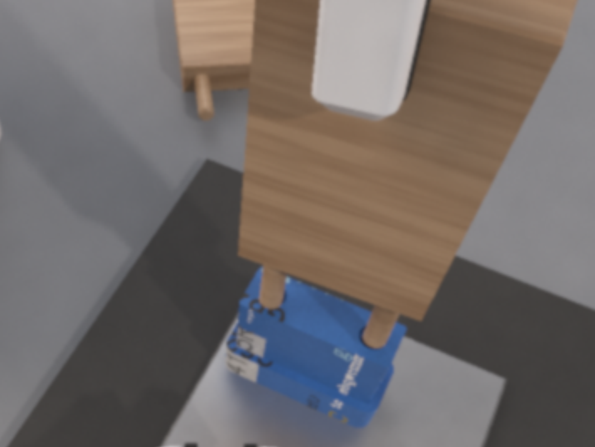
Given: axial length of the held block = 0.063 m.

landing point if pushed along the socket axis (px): [320, 323]
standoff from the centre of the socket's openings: 1.3 mm
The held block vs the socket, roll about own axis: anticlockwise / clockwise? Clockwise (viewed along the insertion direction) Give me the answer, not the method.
anticlockwise
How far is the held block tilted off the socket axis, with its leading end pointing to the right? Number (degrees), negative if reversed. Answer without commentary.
1
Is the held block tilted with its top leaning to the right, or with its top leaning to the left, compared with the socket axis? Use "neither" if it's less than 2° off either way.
neither
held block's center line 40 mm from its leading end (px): [367, 154]
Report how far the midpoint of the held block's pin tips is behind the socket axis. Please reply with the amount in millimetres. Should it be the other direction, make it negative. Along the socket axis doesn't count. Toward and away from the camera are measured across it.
-2.0
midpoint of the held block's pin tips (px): [321, 320]
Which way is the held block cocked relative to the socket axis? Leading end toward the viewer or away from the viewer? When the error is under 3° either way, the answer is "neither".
neither
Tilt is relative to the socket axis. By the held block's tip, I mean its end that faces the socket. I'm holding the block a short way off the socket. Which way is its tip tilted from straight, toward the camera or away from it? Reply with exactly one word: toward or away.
toward
